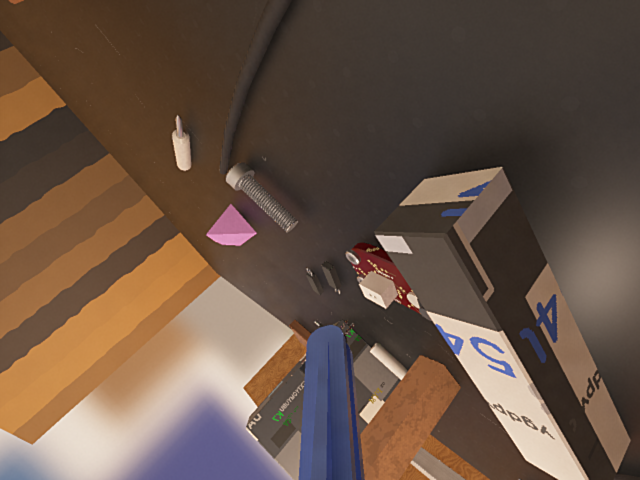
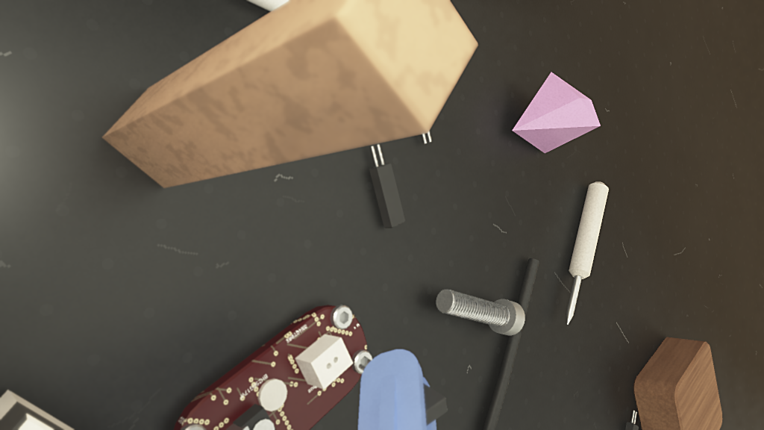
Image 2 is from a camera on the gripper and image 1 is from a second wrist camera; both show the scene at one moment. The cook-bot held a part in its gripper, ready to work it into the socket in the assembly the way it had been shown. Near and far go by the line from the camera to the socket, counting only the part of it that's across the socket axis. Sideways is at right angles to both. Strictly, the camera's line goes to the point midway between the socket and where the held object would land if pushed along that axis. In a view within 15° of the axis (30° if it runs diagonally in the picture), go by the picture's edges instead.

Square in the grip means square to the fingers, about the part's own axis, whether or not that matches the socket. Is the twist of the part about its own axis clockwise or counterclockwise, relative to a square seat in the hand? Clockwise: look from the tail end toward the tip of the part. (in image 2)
Clockwise
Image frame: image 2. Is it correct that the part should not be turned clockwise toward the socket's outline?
Yes
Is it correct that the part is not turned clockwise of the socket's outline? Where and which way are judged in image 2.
No
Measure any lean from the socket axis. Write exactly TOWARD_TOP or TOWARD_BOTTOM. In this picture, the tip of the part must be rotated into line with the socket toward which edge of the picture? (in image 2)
TOWARD_BOTTOM
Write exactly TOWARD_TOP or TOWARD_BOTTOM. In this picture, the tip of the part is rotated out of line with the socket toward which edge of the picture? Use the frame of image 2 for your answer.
TOWARD_TOP
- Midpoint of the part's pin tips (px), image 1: [350, 322]
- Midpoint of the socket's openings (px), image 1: [372, 296]
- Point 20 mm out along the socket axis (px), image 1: [337, 336]
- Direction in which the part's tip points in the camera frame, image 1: [0.61, -0.57, 0.54]
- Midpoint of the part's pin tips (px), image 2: [364, 363]
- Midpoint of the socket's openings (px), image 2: [332, 363]
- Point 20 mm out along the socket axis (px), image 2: [384, 377]
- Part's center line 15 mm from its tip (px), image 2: [404, 390]
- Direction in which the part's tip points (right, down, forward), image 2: [-0.60, -0.18, 0.78]
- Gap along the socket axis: 13 mm
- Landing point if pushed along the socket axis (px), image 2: [332, 355]
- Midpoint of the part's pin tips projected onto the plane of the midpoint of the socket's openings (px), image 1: [372, 297]
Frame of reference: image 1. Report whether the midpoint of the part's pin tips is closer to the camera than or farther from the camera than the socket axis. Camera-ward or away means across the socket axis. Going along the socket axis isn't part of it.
Farther
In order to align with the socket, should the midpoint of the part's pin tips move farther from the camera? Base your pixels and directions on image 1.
No
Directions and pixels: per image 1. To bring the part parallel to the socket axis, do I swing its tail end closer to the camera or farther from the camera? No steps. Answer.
Farther
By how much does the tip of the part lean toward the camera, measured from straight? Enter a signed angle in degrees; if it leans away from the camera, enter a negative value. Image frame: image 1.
-13°
